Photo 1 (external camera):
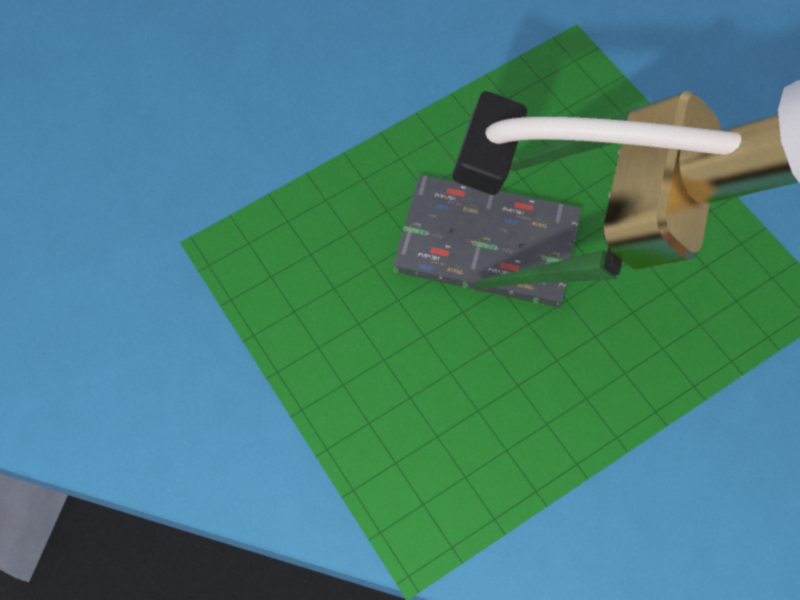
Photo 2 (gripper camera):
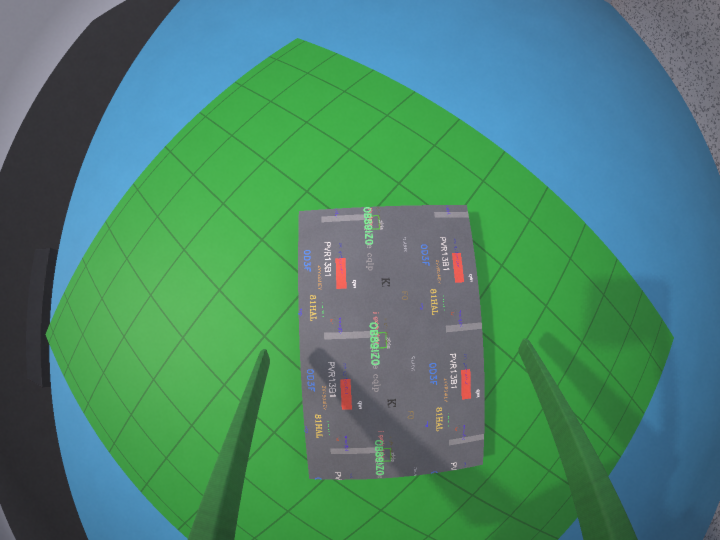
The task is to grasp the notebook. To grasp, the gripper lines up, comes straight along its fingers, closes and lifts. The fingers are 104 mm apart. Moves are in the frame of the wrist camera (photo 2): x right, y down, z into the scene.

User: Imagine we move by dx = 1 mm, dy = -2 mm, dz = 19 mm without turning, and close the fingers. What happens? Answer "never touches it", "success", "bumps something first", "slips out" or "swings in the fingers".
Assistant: success

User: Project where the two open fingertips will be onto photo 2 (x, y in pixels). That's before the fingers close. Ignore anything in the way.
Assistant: (282, 338) and (502, 330)
